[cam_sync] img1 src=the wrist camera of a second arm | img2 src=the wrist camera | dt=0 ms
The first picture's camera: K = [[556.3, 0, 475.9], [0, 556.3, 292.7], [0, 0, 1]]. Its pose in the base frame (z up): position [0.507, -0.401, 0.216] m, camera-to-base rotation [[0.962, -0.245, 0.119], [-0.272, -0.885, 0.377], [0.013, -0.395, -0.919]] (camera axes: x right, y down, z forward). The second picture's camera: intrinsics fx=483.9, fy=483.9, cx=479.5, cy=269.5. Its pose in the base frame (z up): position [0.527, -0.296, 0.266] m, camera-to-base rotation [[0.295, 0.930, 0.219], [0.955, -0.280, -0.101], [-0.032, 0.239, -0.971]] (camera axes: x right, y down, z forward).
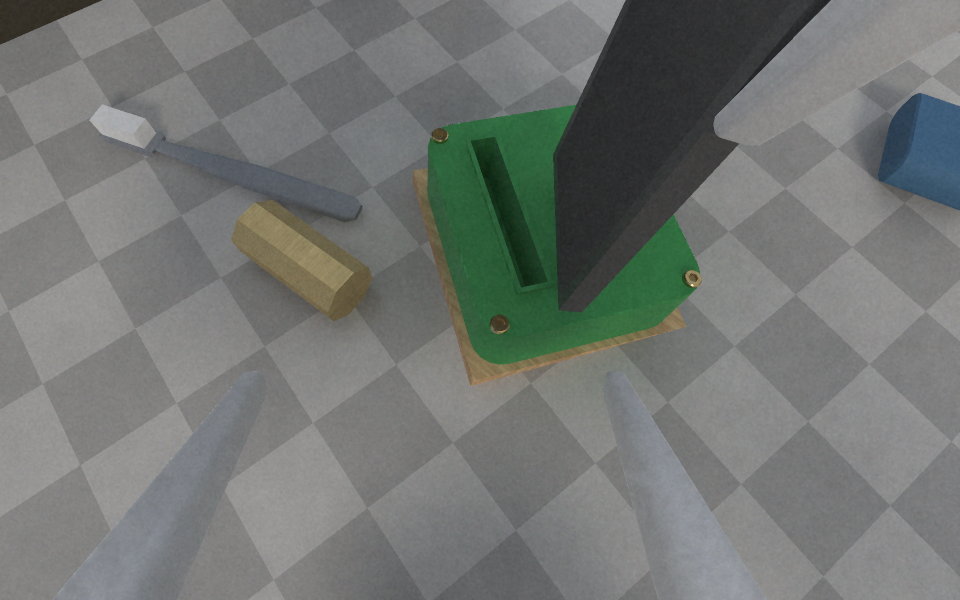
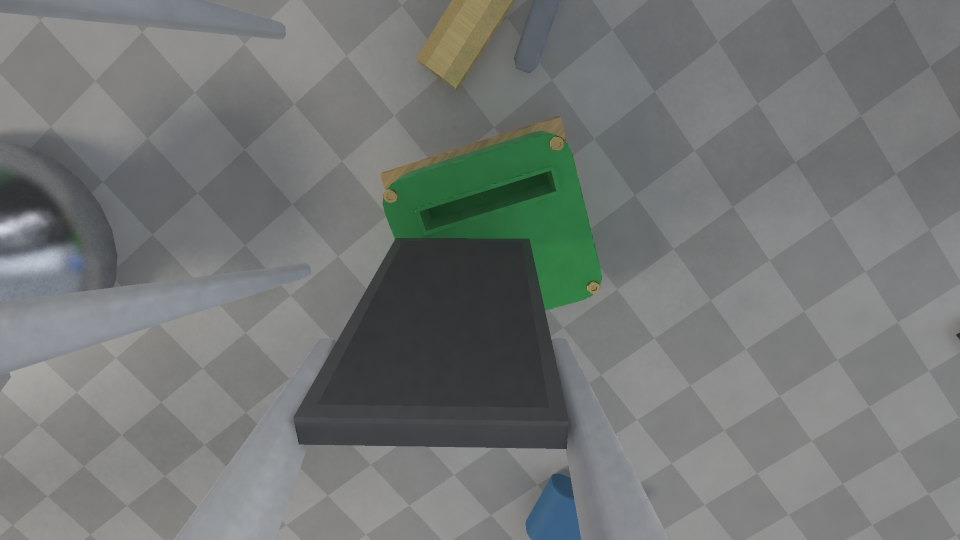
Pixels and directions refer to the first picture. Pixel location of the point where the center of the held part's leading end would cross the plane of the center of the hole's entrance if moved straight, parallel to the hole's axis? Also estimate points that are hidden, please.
[561, 238]
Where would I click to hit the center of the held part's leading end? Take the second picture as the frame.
[462, 245]
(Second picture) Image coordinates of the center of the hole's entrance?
[487, 201]
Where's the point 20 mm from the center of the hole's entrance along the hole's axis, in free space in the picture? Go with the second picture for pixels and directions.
[487, 210]
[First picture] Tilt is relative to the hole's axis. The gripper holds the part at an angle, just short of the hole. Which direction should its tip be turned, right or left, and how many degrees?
Right, 4.4 degrees
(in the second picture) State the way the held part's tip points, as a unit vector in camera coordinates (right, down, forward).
[0.02, -0.38, 0.92]
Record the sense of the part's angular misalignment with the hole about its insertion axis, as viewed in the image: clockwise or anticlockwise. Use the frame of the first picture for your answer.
clockwise
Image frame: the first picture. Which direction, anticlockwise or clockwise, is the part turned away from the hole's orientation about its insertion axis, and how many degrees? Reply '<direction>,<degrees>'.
clockwise,17.3
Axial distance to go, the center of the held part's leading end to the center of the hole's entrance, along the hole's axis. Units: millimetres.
6 mm
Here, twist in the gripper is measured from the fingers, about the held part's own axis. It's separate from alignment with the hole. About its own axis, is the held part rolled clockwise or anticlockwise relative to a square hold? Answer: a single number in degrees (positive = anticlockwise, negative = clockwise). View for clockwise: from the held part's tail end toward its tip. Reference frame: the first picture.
0.1
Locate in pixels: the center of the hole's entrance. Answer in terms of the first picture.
[507, 207]
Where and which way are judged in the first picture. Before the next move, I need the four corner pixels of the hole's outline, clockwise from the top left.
[470, 140], [495, 136], [548, 281], [521, 287]
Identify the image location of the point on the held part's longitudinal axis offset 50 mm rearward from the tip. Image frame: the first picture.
[628, 129]
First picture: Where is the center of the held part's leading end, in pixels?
[565, 229]
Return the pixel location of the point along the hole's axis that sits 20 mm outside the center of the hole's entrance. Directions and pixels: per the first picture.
[516, 171]
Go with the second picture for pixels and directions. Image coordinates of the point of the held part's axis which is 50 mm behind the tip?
[454, 294]
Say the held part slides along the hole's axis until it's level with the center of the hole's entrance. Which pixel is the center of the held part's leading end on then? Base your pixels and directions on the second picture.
[463, 242]
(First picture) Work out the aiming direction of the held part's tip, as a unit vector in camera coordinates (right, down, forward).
[-0.17, 0.39, 0.90]
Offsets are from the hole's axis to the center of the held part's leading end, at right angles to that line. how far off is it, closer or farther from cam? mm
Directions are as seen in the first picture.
closer, 5 mm
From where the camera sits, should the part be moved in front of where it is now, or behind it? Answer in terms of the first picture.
behind
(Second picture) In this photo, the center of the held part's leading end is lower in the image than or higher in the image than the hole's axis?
lower
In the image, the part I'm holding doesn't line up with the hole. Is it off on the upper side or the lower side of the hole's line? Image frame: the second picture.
lower
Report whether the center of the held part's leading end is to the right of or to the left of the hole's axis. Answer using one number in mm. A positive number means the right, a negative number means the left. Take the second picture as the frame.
-11
